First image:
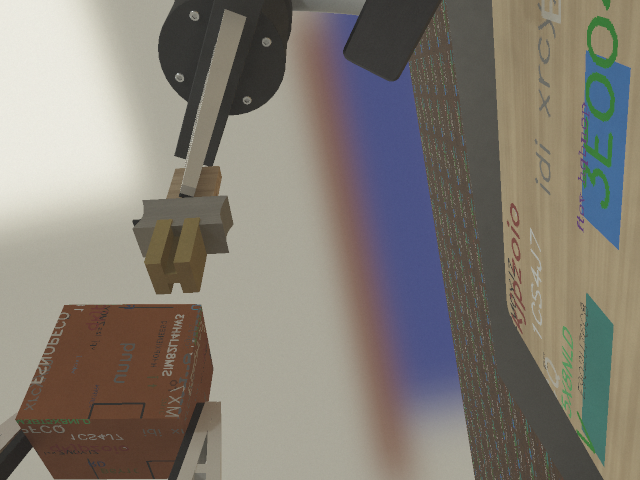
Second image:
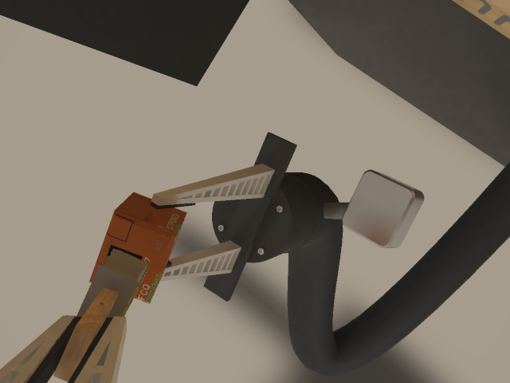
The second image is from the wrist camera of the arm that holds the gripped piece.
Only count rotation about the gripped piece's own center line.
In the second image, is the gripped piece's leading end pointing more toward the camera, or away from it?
away
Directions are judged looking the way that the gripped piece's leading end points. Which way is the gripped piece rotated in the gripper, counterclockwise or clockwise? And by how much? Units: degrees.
clockwise, 24.7 degrees
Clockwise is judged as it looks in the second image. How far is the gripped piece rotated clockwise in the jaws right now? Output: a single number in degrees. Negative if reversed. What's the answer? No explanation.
24.7
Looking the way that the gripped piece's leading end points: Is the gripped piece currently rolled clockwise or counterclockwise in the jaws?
clockwise
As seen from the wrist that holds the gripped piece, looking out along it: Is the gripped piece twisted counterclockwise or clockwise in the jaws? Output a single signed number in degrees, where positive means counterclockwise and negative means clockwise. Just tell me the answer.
-24.7
